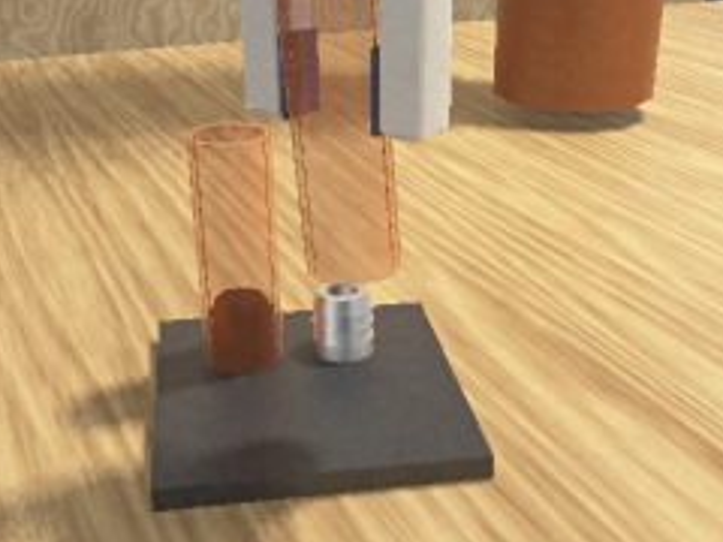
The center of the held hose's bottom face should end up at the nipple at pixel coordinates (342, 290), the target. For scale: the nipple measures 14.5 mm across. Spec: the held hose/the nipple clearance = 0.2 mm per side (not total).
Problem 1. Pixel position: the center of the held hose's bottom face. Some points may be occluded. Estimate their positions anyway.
(354, 268)

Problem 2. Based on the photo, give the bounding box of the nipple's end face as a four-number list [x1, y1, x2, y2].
[317, 280, 366, 300]

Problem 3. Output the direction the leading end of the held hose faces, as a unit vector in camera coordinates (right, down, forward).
[0.08, 0.91, 0.41]

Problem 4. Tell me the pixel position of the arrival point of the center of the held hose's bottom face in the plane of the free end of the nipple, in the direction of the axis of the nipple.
(356, 370)

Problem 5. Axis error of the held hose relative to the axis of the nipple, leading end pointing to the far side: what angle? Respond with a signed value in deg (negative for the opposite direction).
-2.7

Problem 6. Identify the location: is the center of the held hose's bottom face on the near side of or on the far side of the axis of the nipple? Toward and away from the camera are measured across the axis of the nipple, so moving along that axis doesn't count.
near side

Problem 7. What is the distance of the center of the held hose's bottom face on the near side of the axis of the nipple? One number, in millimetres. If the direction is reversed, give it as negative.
39

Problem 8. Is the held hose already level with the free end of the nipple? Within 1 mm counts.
no

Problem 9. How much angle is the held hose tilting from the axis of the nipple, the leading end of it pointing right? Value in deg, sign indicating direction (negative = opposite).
4.3

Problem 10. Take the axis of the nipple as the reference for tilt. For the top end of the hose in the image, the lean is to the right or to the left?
left

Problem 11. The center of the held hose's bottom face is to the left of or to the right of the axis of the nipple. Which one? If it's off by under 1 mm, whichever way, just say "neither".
right

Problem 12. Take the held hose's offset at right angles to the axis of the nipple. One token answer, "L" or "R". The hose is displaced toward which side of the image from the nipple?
R

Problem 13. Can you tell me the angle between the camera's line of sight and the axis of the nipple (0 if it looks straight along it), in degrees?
65.9°

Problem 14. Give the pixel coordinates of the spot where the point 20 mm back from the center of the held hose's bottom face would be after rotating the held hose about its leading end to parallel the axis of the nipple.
(352, 164)

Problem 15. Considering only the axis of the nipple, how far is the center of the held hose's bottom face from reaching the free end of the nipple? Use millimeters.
22 mm

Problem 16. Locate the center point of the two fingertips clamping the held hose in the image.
(344, 122)

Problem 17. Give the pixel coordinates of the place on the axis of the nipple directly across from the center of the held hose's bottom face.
(340, 200)

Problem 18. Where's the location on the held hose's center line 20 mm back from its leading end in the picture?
(344, 163)
